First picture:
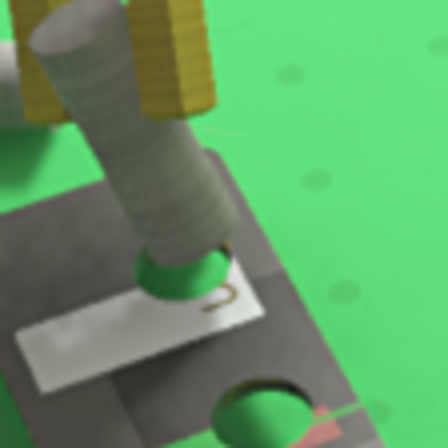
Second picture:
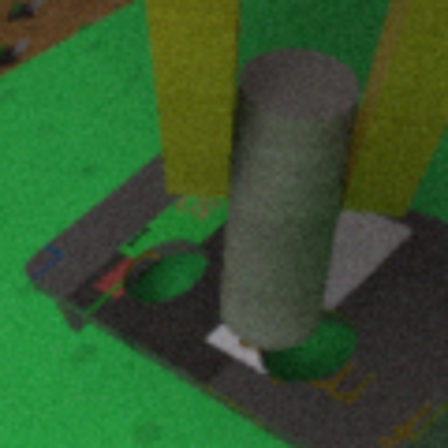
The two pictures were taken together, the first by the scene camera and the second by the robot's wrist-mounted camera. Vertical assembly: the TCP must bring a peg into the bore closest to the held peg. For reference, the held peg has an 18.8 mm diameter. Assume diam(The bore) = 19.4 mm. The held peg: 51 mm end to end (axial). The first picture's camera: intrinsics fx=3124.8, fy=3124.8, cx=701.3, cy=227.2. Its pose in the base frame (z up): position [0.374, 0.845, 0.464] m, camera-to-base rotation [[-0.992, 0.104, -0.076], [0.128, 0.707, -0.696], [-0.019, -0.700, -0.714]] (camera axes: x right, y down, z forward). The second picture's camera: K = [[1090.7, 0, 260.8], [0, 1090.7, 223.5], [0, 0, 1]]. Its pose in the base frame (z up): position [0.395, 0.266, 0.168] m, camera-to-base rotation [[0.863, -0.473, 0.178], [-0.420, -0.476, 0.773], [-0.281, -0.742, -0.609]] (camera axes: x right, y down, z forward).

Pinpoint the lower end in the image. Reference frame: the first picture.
(194, 235)
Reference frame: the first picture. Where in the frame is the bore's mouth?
(182, 266)
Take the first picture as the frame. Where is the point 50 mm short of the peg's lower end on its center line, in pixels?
(79, 28)
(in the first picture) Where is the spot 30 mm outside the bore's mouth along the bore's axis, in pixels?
(160, 156)
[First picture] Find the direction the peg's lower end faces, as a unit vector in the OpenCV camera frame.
[0.34, 0.77, 0.55]
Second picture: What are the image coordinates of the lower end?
(270, 310)
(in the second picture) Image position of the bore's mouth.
(307, 344)
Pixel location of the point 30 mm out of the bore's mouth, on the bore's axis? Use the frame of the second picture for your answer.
(263, 227)
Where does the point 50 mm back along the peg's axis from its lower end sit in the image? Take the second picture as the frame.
(298, 89)
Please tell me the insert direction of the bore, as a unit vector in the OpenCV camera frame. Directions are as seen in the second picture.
[0.28, 0.74, 0.61]
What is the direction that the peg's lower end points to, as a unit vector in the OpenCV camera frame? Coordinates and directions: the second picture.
[-0.08, 0.73, 0.67]
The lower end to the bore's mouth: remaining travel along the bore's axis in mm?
10 mm
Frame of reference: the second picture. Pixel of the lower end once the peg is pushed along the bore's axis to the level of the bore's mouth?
(285, 347)
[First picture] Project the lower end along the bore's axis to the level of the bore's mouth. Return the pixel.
(201, 271)
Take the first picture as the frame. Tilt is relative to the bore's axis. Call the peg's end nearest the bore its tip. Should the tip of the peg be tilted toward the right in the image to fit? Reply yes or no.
no
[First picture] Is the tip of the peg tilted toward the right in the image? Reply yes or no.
yes
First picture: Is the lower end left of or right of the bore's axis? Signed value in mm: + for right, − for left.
4
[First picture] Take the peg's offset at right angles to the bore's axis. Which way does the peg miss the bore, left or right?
right
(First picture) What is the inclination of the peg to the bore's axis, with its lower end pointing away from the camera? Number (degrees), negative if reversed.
-14
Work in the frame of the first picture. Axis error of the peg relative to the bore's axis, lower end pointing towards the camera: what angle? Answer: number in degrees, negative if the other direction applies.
14
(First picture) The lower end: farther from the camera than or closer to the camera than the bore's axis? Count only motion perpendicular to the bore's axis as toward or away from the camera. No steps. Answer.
Closer
